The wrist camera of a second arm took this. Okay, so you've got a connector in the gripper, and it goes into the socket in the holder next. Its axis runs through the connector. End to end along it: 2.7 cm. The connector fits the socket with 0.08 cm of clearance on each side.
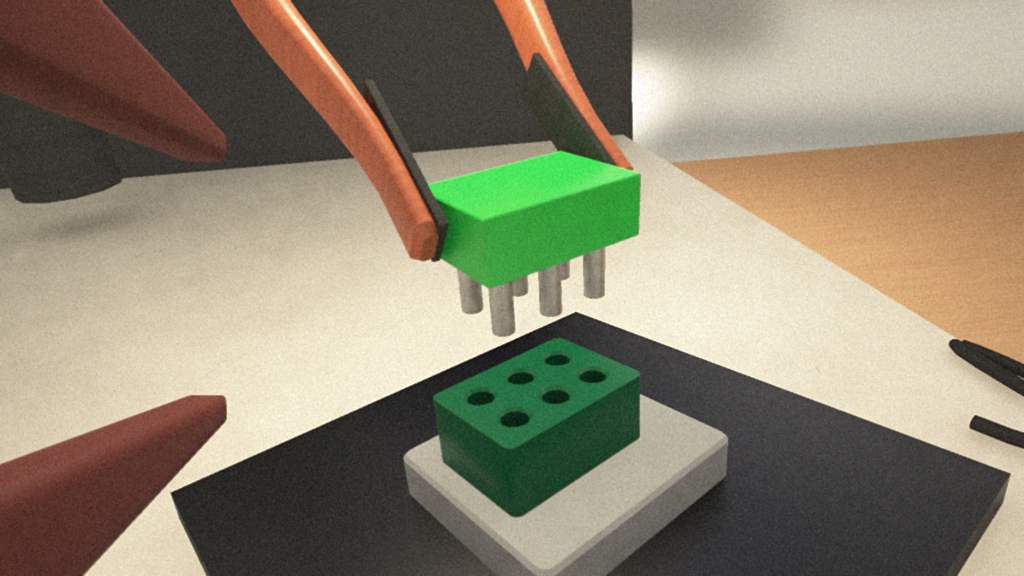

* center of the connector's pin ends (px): [534, 301]
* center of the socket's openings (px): [537, 385]
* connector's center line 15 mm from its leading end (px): [530, 237]
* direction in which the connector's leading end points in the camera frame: [0.06, 0.89, 0.45]
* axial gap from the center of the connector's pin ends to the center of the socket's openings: 21.1 mm
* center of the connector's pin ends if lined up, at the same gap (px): [531, 300]
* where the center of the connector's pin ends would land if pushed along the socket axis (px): [540, 385]

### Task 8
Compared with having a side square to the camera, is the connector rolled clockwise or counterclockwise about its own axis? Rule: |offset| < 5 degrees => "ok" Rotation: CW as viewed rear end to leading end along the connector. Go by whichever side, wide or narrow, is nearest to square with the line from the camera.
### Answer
counterclockwise

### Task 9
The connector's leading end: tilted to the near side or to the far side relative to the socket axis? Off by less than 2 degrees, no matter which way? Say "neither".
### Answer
far side

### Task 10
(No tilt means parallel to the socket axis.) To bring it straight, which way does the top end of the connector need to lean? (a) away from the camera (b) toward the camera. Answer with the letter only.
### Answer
a

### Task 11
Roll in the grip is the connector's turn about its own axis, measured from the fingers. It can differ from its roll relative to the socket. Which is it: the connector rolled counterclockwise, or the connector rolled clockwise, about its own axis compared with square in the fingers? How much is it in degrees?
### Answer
5 degrees counterclockwise

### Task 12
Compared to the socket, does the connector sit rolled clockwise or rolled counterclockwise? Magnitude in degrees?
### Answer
5 degrees clockwise

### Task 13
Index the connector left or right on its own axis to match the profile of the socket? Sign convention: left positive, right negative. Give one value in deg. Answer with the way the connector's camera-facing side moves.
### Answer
-5
